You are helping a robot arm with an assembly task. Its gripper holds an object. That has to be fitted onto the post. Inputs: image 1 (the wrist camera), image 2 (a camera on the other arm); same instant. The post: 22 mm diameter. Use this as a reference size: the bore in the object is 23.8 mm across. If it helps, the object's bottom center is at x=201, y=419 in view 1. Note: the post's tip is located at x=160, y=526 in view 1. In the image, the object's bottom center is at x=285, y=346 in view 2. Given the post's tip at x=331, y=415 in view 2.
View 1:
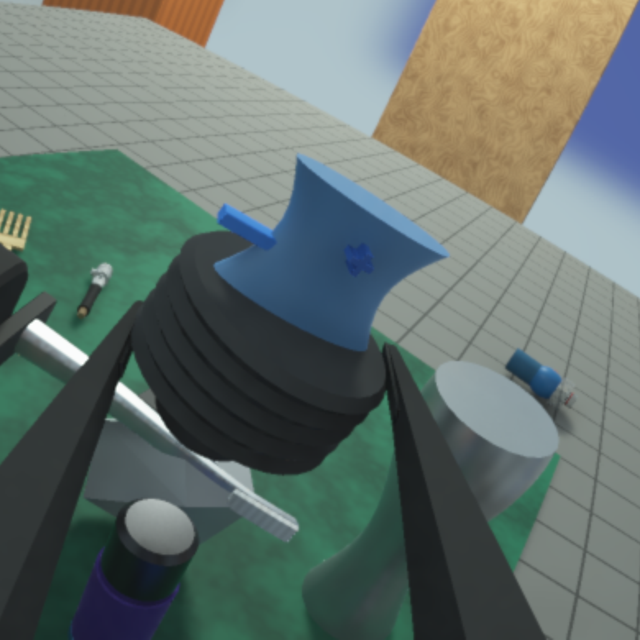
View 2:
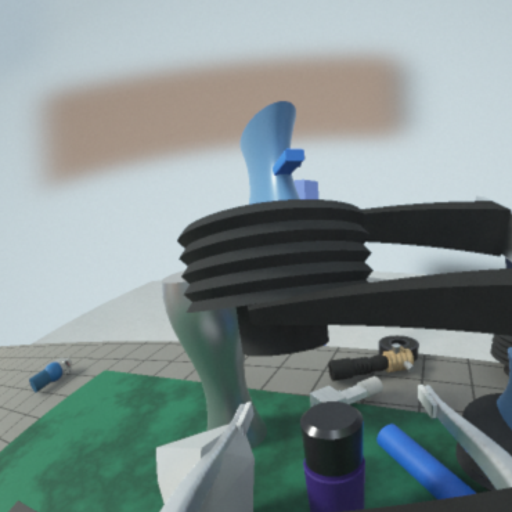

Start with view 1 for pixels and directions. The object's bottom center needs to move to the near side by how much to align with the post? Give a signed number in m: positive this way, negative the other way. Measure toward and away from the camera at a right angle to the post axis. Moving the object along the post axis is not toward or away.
0.0126
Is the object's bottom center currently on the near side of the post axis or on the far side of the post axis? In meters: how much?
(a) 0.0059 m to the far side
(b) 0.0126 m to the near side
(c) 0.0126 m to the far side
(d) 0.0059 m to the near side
c
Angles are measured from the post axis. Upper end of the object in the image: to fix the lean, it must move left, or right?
left
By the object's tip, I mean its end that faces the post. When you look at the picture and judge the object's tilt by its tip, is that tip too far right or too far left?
The tip is too far left.
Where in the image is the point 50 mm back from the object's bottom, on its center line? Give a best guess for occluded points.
x=327, y=268
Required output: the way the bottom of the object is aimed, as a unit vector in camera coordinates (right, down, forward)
[-0.58, 0.74, 0.34]
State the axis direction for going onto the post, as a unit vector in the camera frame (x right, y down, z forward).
[-0.39, 0.84, 0.38]
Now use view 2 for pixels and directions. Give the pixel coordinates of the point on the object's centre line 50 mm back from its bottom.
x=269, y=183
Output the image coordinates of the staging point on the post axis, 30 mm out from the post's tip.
x=326, y=333
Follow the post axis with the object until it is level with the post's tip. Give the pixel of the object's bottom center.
x=295, y=421
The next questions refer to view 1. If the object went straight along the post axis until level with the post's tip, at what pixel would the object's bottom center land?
x=168, y=492
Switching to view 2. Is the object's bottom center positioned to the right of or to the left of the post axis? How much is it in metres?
Left, 0.0126 m
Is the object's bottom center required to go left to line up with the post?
No
